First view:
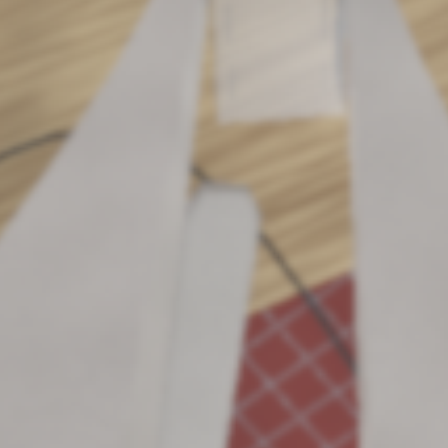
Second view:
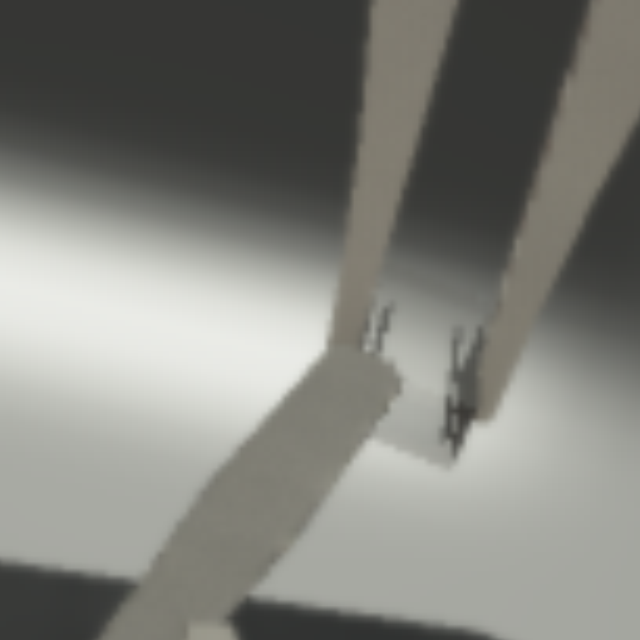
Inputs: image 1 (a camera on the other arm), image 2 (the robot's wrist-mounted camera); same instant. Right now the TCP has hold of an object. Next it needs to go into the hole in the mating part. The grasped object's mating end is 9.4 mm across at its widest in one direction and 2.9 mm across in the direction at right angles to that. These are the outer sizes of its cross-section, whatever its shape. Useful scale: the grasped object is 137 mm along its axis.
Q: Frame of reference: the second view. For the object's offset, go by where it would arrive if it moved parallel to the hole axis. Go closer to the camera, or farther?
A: Farther.
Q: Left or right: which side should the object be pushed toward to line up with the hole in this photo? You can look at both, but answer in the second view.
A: right
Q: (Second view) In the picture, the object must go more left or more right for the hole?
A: More right
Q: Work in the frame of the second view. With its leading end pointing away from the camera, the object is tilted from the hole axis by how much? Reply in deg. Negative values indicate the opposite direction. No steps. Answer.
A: 3.2
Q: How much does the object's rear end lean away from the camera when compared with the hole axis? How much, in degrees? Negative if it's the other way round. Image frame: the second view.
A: -3.2
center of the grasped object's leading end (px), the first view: [224, 187]
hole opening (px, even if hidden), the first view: [278, 97]
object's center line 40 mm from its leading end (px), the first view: [191, 431]
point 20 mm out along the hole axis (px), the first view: [279, 226]
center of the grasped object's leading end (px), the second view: [369, 361]
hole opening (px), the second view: [406, 417]
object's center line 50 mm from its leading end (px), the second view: [264, 495]
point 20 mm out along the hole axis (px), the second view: [396, 480]
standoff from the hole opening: 7.0 mm
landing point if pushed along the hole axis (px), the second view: [373, 342]
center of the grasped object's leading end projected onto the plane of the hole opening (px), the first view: [222, 139]
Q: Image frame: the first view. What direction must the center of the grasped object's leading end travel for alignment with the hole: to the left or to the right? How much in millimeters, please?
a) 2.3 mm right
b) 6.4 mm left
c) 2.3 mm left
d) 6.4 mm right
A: d
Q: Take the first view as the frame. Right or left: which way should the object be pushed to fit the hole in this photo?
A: It should be pushed to the right.
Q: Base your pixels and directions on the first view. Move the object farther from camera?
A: Yes
